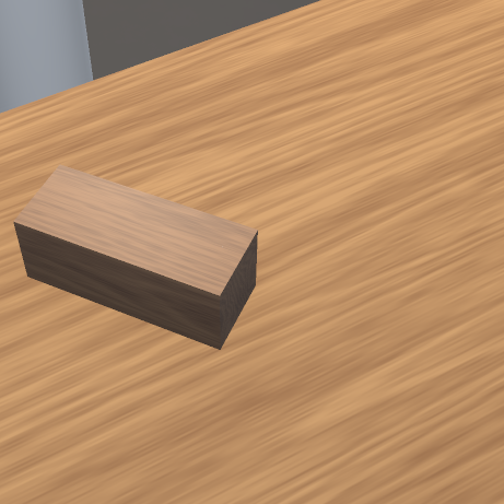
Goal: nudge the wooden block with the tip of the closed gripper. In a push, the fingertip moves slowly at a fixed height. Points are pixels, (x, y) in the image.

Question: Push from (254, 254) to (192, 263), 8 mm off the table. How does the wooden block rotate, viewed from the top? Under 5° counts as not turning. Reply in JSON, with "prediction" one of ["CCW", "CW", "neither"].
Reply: {"prediction": "CW"}
